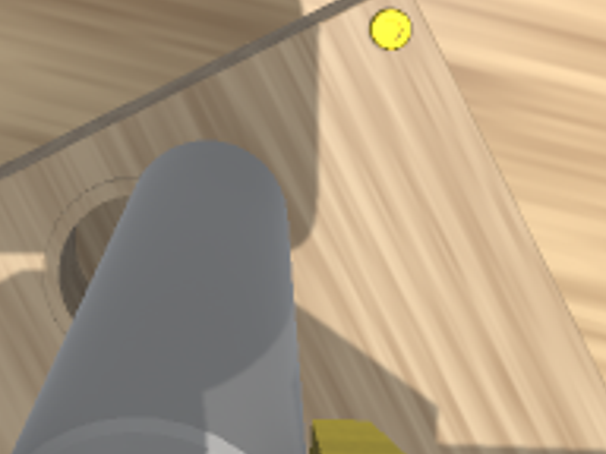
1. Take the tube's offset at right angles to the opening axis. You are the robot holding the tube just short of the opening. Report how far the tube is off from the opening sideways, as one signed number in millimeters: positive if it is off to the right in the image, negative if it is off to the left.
+9 mm
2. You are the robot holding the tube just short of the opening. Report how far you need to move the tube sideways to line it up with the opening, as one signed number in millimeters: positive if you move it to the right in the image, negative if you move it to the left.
-9 mm
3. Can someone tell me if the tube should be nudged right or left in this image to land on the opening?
It should be nudged left.
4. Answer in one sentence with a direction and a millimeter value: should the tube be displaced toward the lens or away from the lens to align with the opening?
It should be displaced 12 mm away from the lens.
